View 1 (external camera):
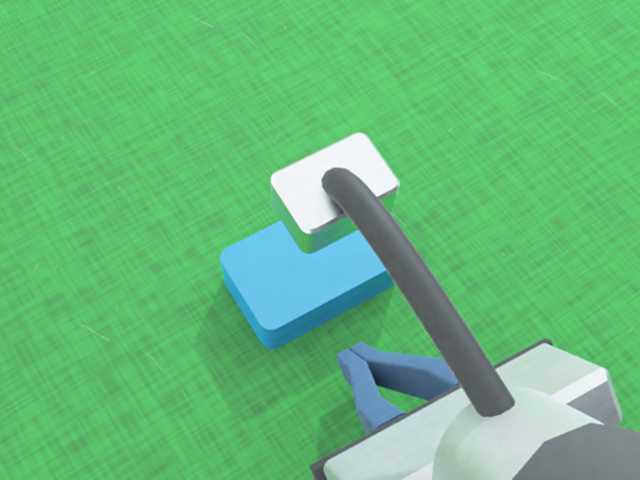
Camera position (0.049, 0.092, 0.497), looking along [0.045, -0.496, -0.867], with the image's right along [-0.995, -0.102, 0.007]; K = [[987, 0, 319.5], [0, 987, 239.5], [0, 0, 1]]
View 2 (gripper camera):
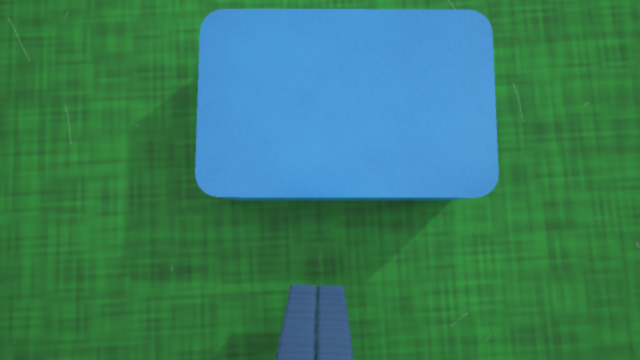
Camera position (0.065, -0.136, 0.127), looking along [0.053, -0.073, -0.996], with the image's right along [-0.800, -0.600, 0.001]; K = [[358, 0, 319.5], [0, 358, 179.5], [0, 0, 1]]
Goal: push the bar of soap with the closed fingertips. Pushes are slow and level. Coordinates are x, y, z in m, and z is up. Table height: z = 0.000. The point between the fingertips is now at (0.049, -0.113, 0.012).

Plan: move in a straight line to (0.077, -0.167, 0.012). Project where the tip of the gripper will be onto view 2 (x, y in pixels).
(346, 115)

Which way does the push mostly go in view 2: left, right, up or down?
up

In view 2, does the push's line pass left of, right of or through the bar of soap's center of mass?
Through it

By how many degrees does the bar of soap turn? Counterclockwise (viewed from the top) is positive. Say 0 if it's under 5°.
0
